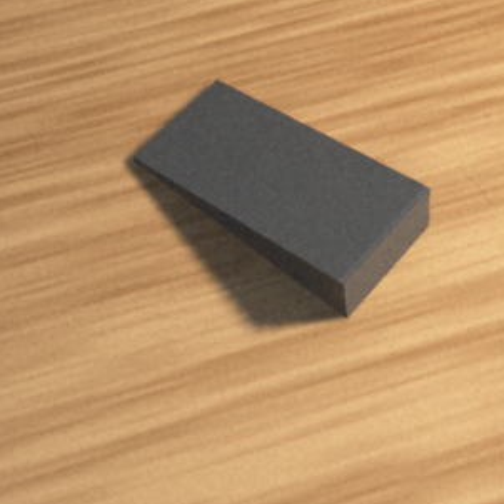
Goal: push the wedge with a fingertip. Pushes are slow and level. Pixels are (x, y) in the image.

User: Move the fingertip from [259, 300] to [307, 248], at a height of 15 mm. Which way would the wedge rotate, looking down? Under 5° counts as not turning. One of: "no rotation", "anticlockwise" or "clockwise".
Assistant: anticlockwise
